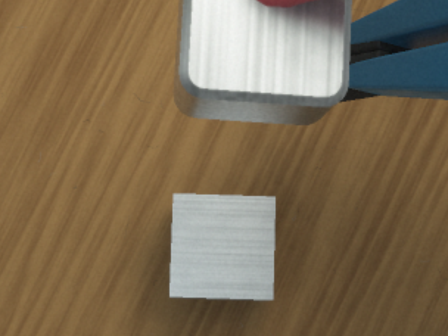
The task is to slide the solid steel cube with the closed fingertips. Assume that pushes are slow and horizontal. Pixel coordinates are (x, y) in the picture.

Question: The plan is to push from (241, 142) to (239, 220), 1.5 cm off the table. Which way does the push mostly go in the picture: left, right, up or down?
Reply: down

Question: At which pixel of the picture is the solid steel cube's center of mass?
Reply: (222, 249)

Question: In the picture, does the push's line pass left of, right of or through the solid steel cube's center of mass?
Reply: Right of it

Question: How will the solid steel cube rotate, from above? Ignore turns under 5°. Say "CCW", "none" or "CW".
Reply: CW
